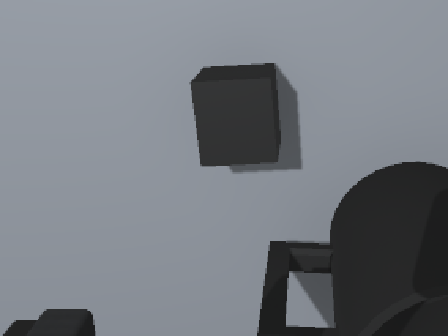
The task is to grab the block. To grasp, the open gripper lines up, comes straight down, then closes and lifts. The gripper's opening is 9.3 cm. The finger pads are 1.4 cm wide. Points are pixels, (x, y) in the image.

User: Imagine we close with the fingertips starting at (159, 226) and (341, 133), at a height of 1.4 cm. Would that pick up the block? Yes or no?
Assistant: No
